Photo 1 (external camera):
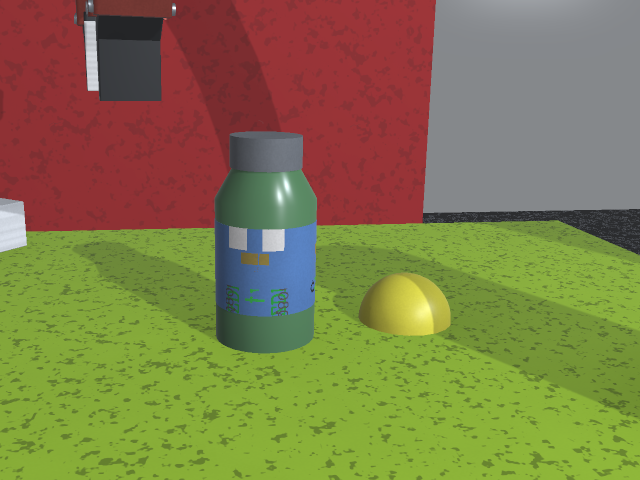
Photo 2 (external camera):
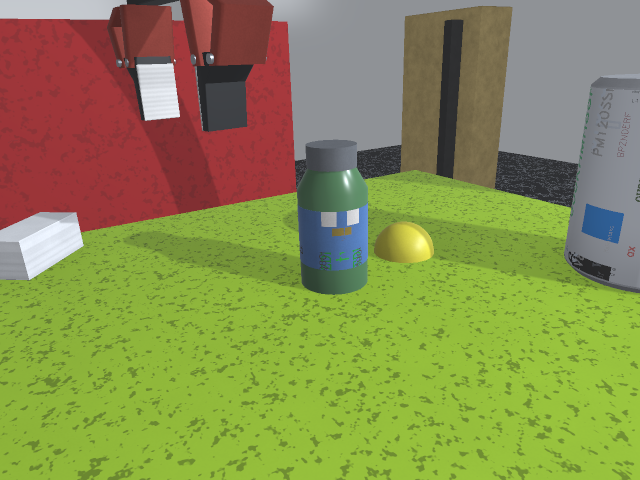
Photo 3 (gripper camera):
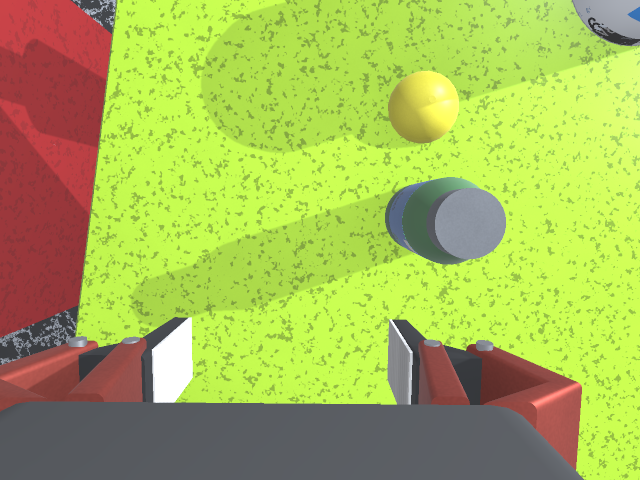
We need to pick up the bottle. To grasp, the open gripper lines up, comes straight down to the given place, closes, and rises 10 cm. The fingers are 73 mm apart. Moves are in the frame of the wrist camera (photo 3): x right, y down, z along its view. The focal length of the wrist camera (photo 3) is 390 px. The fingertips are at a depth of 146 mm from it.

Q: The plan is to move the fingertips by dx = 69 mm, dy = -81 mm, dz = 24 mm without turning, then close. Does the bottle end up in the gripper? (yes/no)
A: no
